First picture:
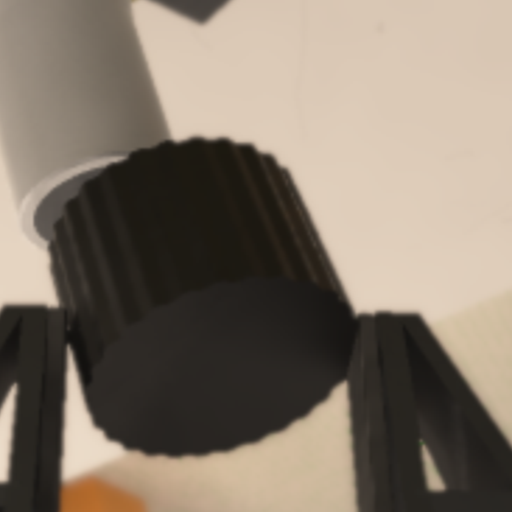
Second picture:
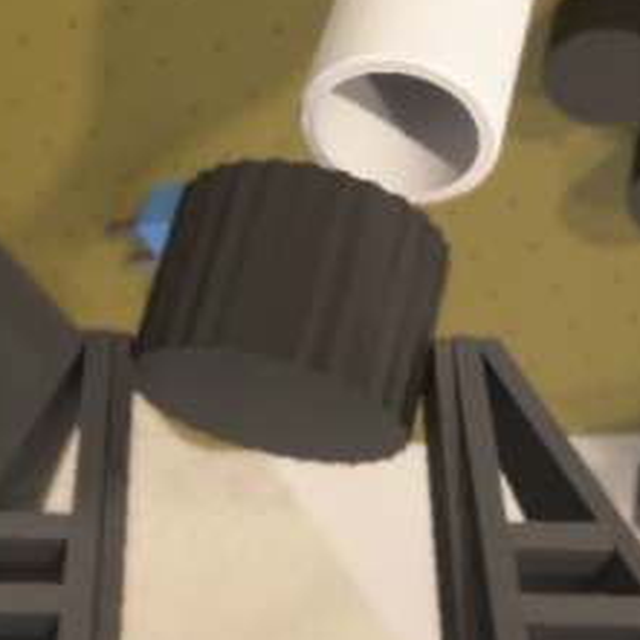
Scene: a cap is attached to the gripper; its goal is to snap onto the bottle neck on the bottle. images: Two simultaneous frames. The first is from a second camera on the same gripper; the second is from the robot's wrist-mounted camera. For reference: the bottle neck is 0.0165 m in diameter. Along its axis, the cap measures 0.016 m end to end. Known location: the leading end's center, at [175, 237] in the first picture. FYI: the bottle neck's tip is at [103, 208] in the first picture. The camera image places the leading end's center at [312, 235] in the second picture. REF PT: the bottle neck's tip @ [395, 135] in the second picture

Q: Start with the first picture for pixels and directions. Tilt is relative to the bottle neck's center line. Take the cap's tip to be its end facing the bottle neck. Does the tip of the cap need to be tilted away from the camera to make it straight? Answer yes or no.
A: no
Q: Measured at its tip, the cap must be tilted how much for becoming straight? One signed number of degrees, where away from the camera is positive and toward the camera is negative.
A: -12°
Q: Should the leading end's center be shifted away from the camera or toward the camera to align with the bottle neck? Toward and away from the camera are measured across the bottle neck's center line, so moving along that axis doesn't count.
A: away
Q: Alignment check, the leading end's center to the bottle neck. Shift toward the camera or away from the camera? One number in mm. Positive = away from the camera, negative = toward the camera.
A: +4.3
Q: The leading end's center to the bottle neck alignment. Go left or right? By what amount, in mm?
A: left, 5.5 mm
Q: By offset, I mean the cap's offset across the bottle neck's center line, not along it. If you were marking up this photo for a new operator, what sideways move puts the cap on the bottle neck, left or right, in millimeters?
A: Left, 5.5 mm
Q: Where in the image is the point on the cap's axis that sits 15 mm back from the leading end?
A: [222, 368]
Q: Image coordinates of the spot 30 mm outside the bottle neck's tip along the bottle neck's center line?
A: [189, 502]
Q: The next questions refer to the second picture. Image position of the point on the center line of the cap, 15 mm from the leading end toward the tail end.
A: [267, 402]
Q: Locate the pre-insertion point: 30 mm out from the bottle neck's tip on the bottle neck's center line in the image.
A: [308, 444]
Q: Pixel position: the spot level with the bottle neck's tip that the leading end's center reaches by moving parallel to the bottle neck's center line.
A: [333, 167]
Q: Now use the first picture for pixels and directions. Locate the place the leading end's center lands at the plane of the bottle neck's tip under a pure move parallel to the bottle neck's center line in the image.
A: [152, 166]
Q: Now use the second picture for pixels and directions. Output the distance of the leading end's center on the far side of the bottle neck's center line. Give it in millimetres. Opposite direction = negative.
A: +5.6
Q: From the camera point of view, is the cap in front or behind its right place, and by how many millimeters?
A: Behind, 5.6 mm
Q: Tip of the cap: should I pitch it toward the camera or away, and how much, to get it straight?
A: Away, 12°
